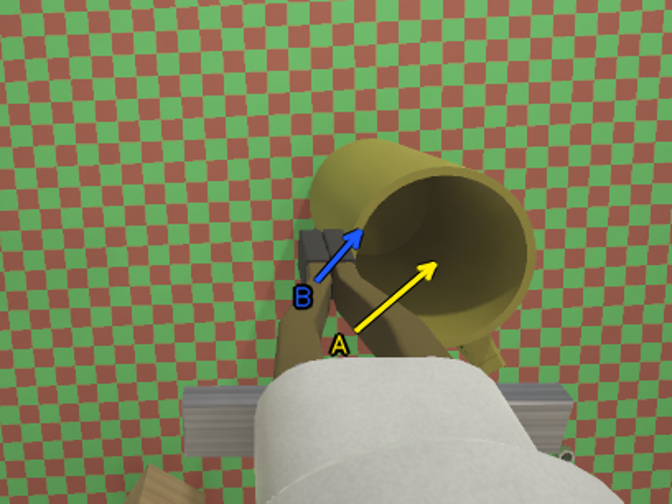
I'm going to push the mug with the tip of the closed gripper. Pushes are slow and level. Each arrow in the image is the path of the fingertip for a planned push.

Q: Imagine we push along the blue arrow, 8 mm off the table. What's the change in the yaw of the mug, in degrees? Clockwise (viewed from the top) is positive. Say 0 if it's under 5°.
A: 0
